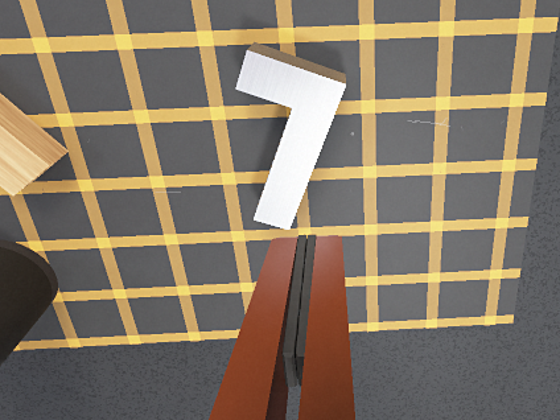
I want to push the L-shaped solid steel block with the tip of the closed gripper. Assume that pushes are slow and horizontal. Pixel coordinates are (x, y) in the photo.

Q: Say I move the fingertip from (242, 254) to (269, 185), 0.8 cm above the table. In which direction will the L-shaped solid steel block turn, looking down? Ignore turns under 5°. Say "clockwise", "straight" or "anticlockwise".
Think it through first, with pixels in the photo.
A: In the photo, it goes mostly up.
The center of mass is at (292, 131).
The push's line passes through the center of mass.
Pushing up, through the center of mass, slides it with almost no turn.
Answer: straight
